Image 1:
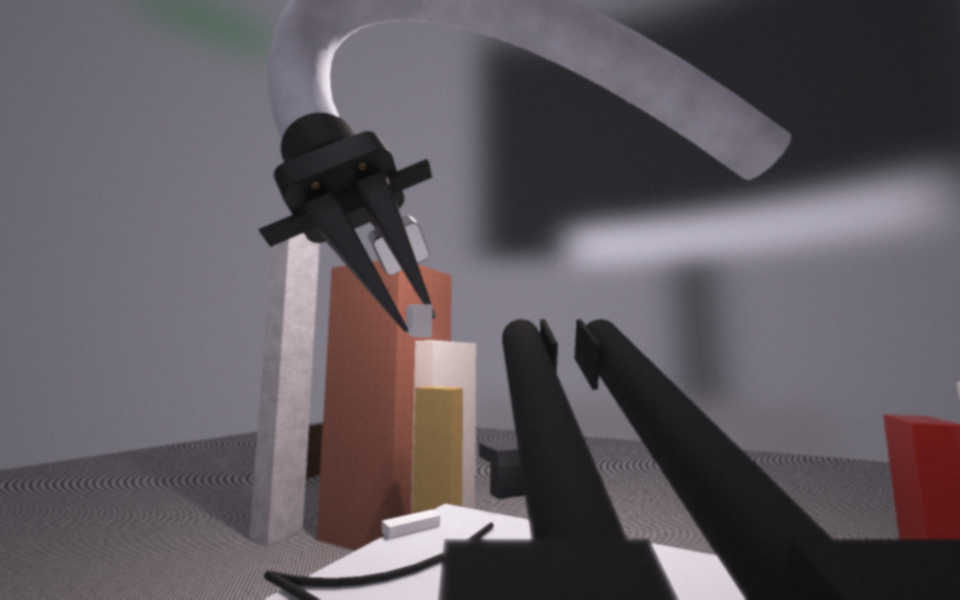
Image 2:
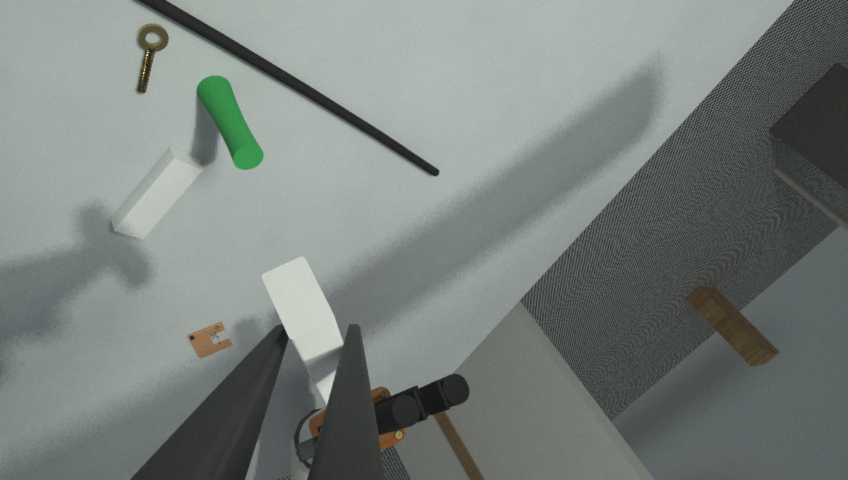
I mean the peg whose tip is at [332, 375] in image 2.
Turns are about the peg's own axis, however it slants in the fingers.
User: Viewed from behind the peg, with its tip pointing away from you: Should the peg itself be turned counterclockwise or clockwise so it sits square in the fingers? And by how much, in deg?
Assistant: clockwise, 29°

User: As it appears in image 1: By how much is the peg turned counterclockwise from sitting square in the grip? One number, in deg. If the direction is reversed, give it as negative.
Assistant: -29
